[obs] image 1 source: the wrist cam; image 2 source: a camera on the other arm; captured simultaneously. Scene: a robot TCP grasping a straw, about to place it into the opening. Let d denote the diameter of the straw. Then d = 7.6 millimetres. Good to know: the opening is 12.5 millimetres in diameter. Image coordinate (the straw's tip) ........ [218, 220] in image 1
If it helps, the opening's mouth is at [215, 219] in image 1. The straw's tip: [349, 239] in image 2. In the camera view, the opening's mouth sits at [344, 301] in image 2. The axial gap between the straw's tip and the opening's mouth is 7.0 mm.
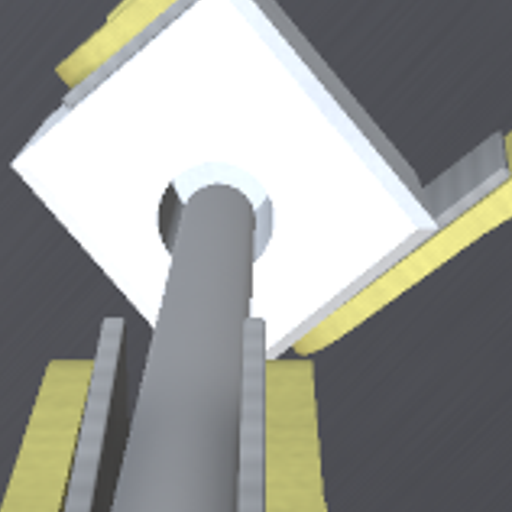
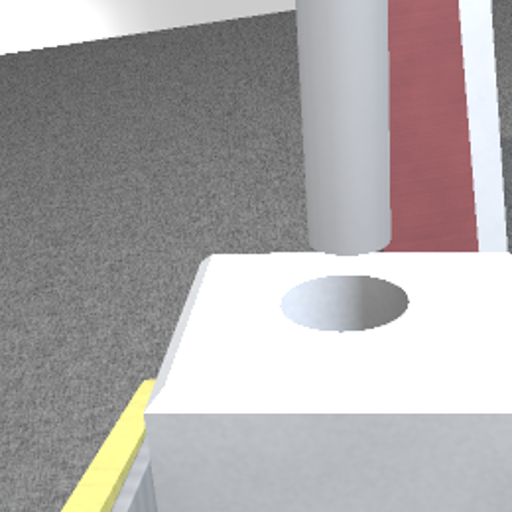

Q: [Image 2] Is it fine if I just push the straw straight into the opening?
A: Yes. It's lined up and straight, so guide it straight in.
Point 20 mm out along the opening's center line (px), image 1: [209, 261]
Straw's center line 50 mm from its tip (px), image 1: [199, 353]
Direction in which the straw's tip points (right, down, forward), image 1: [0.04, -0.31, 0.95]
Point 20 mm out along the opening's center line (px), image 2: [337, 94]
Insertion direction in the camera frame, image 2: [0.01, 0.85, 0.53]
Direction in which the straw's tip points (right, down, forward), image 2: [0.02, 0.85, 0.53]
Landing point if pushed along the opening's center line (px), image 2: [351, 307]
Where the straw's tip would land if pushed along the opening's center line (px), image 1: [220, 207]
